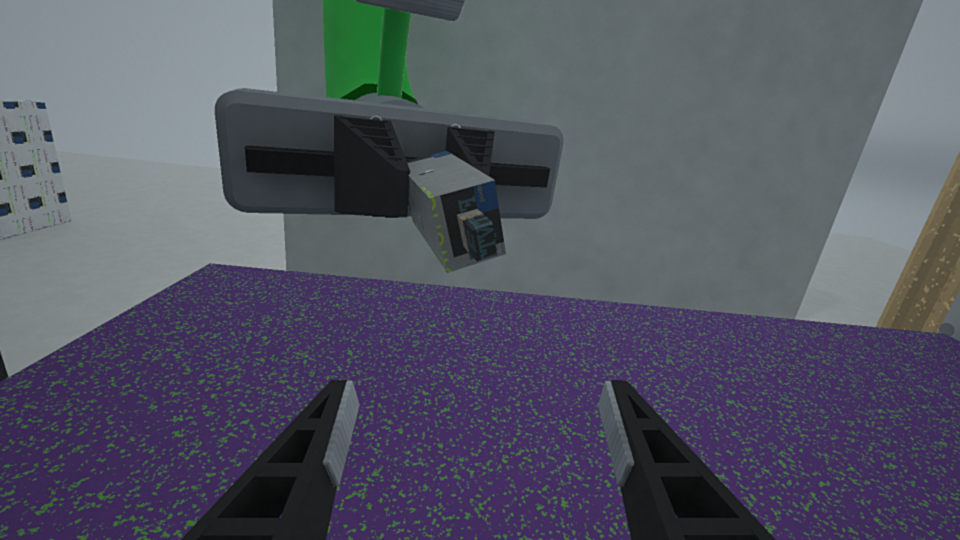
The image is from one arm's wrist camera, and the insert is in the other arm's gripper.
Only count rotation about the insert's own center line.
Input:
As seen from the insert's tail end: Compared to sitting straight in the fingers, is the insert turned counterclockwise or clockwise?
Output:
Clockwise
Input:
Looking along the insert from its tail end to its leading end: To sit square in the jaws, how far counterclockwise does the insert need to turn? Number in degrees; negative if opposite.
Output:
18
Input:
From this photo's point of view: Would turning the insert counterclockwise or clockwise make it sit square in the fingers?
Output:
Clockwise
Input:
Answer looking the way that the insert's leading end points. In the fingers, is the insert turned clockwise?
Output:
Yes
